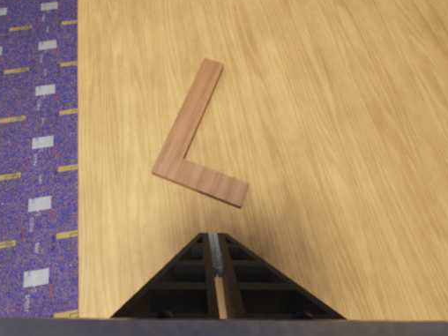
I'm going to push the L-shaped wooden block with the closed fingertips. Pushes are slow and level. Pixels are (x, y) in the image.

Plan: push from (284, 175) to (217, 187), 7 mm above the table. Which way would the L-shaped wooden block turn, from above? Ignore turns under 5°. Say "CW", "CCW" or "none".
CW
